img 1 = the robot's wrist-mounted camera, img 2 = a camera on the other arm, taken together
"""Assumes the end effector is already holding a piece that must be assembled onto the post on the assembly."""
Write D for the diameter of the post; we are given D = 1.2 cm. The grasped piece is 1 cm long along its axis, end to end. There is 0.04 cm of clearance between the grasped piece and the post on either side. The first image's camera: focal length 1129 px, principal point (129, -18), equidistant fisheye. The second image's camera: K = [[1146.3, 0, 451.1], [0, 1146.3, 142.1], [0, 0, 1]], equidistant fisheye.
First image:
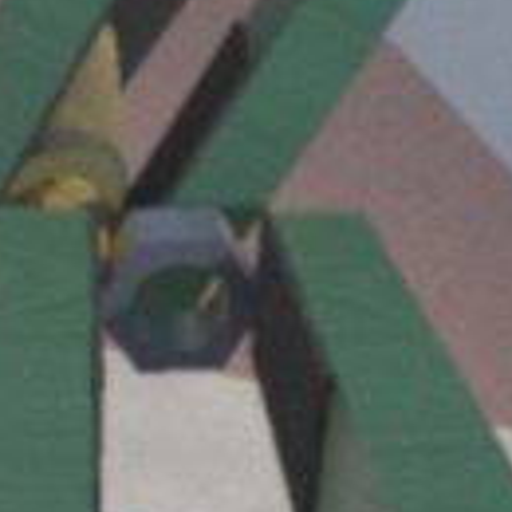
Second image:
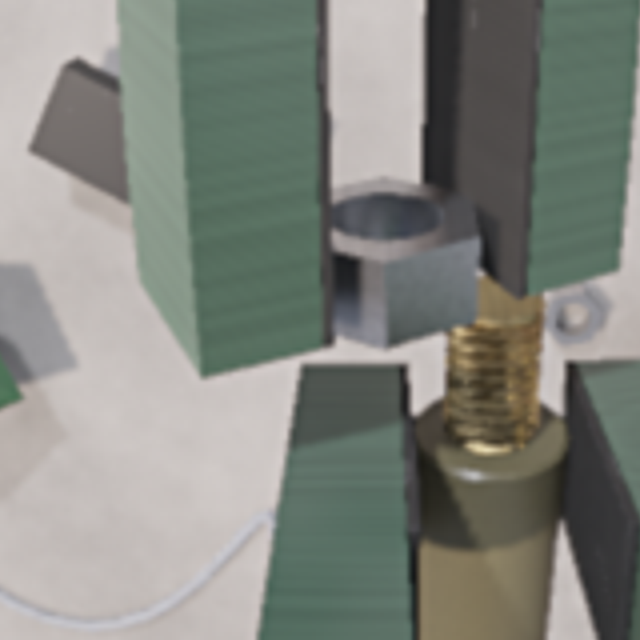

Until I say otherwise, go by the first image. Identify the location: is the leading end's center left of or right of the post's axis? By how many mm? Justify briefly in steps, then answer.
Leading end at (174, 272), post at (62, 264)
Gap along the axis ≈ 3.5 mm
Pushed straight on, it lands at (172, 261)
Its miss has a component of 109.4 px right
Scale that way ≈ 7.31 px/mm
Offset = 109.4 / 7.31 = 15.0 mm
=> 15.0 mm right
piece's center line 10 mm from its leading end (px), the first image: (179, 307)
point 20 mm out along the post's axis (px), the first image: (60, 334)
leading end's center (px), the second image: (384, 300)
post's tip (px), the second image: (496, 296)
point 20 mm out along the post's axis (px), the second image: (504, 136)
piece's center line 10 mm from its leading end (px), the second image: (384, 217)
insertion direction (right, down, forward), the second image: [-0.03, 0.93, 0.36]
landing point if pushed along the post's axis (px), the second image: (384, 328)

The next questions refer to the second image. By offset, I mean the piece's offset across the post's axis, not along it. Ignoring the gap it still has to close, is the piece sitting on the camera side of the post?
Yes

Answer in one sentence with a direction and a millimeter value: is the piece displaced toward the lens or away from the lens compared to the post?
It is displaced 8.1 mm toward the lens.
